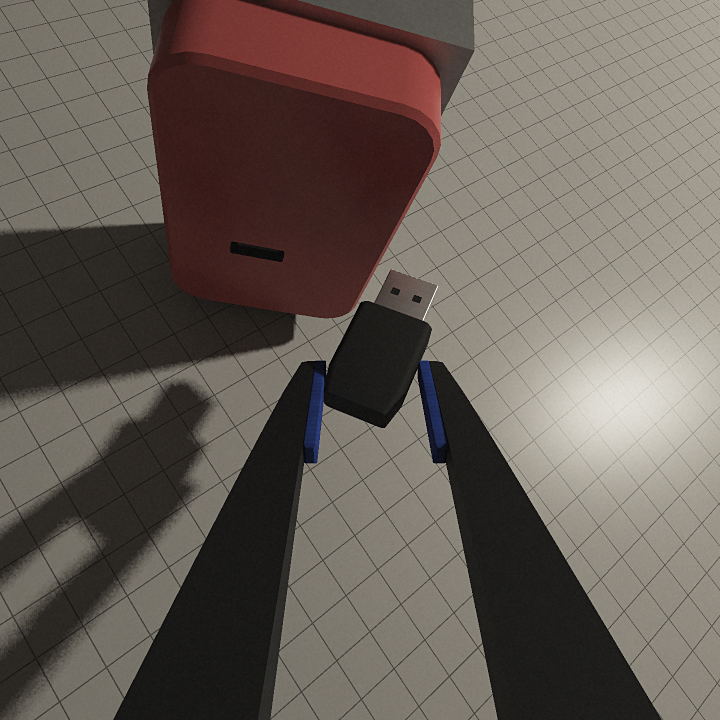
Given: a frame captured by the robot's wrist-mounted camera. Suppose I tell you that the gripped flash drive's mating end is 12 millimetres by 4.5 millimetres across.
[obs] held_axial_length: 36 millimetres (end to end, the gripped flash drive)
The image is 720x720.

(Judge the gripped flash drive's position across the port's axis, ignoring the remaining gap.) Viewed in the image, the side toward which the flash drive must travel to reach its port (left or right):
Left
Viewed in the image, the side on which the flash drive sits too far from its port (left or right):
Right
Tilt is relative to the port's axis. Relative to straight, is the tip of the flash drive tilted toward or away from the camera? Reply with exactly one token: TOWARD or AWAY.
AWAY
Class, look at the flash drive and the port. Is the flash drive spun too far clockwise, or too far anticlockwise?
anticlockwise
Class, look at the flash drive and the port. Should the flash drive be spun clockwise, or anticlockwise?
clockwise
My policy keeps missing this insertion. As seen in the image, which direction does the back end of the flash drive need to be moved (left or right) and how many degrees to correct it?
Right, 20 degrees
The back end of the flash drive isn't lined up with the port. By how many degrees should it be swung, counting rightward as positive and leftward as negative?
+20°
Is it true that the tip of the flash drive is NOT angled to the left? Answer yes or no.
yes
